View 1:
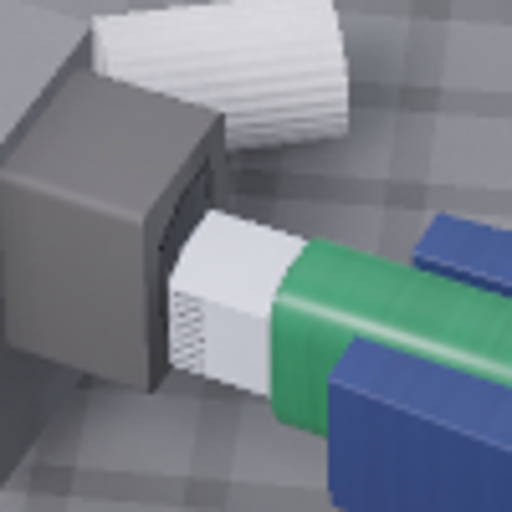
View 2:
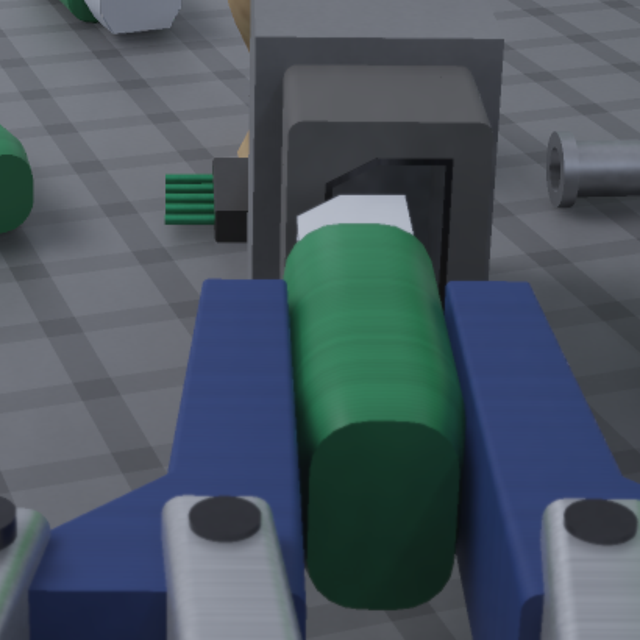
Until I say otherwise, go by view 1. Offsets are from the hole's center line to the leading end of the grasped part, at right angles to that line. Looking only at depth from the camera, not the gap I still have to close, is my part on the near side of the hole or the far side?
It's on the near side.

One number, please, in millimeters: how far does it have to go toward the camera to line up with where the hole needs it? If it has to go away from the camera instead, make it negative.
-1 mm

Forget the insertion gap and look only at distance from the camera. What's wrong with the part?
Too close to the camera.

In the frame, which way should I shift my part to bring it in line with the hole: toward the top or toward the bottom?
top

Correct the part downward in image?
No
